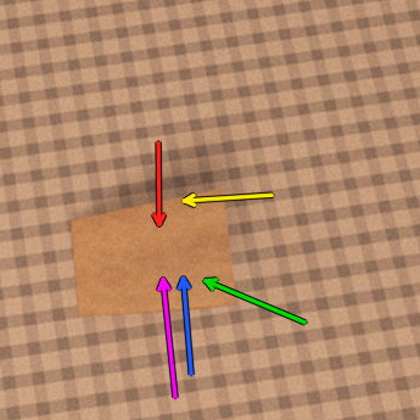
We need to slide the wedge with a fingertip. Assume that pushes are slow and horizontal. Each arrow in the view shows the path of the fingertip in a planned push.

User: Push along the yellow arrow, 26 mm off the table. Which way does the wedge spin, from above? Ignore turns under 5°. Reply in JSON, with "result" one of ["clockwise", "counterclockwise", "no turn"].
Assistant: {"result": "counterclockwise"}
